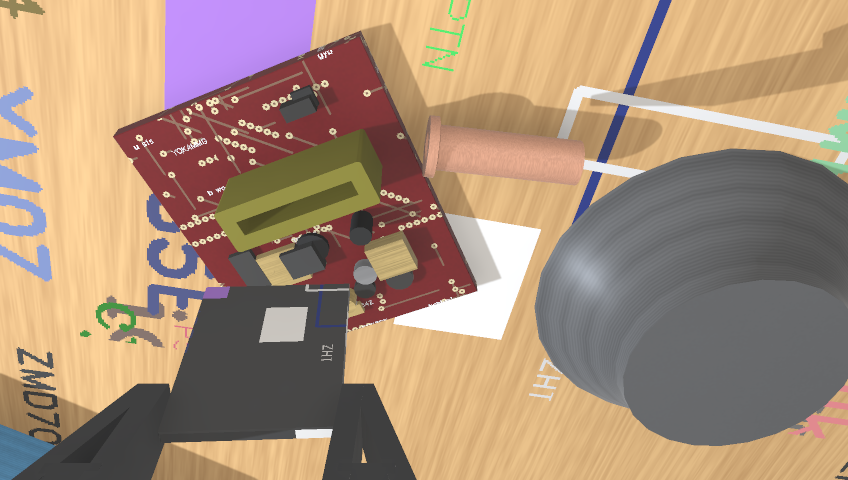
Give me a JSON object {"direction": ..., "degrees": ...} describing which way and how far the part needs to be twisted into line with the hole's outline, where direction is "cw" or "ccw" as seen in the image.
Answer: {"direction": "ccw", "degrees": 22}
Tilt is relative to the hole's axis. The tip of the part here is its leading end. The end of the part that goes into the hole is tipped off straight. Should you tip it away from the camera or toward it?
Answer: toward
